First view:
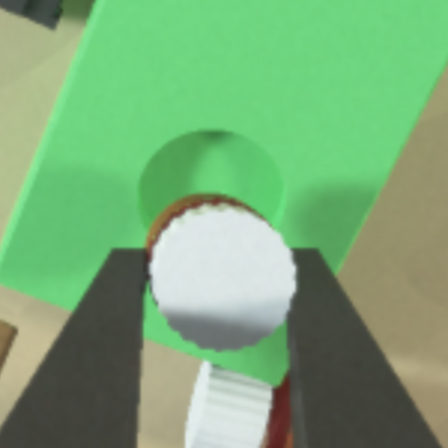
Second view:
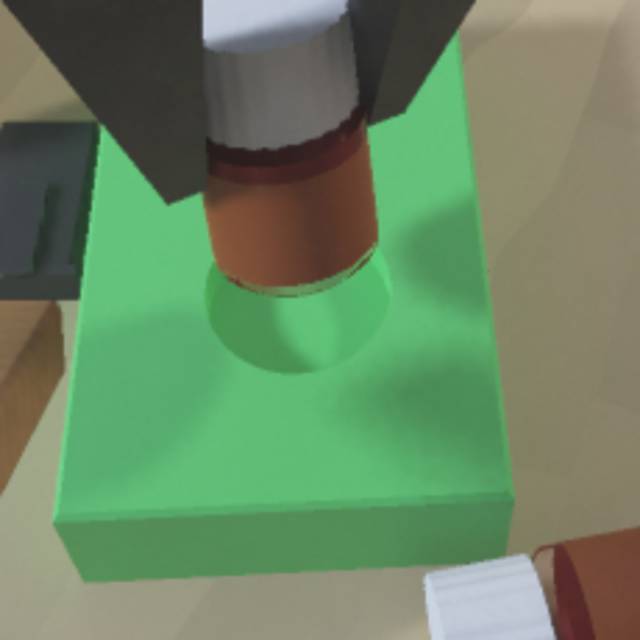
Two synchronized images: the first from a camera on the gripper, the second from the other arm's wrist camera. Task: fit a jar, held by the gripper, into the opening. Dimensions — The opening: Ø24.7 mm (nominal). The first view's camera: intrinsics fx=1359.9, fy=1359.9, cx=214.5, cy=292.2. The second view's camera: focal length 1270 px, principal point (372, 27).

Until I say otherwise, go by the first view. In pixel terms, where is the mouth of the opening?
(211, 199)

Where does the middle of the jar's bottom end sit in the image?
(207, 255)

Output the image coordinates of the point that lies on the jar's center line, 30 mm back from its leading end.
(222, 278)

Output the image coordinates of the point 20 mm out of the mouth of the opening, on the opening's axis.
(210, 251)

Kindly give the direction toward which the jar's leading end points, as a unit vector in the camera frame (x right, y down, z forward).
[-0.08, -0.13, 0.99]

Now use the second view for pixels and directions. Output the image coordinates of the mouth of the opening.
(297, 288)

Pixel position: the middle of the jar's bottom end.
(298, 254)

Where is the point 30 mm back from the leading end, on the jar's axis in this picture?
(265, 39)

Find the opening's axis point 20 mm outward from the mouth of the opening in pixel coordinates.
(288, 202)

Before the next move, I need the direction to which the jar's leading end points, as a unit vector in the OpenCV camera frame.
[0.09, 0.88, 0.46]

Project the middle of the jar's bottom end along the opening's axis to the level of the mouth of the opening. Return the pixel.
(304, 311)

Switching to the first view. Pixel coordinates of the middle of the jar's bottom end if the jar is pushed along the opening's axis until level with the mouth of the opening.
(207, 219)

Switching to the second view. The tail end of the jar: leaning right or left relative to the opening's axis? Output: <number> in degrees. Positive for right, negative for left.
-1.9

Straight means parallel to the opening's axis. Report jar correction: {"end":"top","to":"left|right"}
{"end":"top","to":"right"}

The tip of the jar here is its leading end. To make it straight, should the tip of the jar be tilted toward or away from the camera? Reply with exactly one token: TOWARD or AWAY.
AWAY

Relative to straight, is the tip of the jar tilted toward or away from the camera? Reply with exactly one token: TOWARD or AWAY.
TOWARD

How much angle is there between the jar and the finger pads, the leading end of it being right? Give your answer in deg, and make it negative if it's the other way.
-4.3

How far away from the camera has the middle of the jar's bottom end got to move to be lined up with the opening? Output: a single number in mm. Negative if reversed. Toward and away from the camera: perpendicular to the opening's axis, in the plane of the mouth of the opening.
4

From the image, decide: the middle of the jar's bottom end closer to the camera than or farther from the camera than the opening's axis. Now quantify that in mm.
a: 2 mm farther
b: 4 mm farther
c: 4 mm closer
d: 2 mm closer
c

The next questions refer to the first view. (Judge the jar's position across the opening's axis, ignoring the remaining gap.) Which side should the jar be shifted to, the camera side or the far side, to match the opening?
The camera side, 4 mm.
